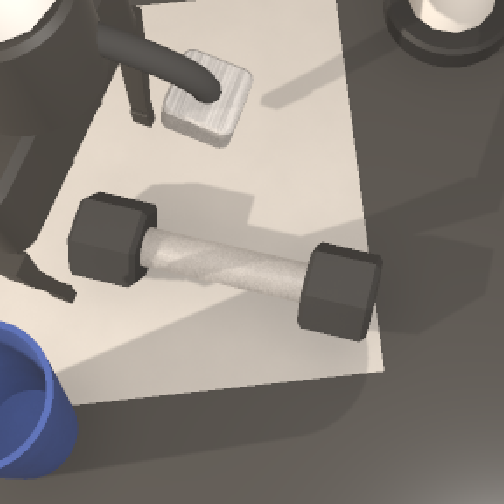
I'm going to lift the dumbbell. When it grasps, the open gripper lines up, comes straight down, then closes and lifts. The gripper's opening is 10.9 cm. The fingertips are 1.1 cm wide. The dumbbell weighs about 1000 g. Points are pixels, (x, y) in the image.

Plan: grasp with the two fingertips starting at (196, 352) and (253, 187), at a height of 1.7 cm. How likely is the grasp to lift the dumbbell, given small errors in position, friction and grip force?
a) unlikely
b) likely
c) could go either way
b
